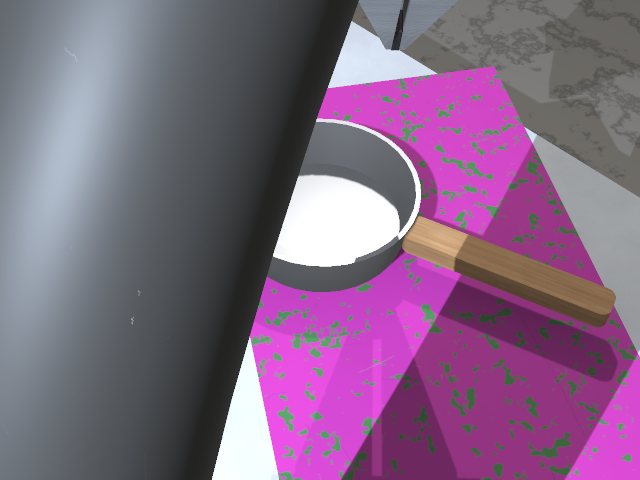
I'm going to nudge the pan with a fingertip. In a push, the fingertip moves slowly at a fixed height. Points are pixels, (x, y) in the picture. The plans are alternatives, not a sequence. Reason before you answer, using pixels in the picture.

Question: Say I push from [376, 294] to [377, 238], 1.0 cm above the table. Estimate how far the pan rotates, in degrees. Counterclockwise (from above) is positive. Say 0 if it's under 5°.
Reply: Center of mass: [336, 217]
Looking along the push, its line passes 2.9 cm right of the center of mass.
Pushing on the right turns it counterclockwise.
Answer: 13

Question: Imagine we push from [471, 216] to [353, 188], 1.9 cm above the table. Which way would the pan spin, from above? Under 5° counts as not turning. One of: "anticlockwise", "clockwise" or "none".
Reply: Center of mass: [336, 217]
Looking along the push, its line passes 2.6 cm right of the center of mass.
Pushing on the right turns it counterclockwise.
Answer: anticlockwise

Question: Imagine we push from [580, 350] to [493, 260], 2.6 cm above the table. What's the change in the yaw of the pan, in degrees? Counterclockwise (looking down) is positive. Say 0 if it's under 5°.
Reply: Center of mass: [336, 217]
Looking along the push, its line passes 6.0 cm right of the center of mass.
Pushing on the right turns it counterclockwise.
Answer: 11
